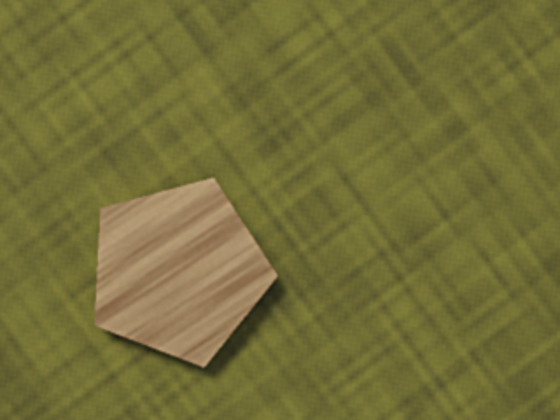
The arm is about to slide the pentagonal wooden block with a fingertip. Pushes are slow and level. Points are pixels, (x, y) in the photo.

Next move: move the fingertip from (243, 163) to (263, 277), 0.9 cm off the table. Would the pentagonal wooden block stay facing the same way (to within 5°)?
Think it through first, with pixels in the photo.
In the photo, it goes mostly down.
The center of mass is at (178, 271).
The push's line passes right of the center of mass.
Pushing down, right of the center of mass, turns it clockwise.
Answer: No.
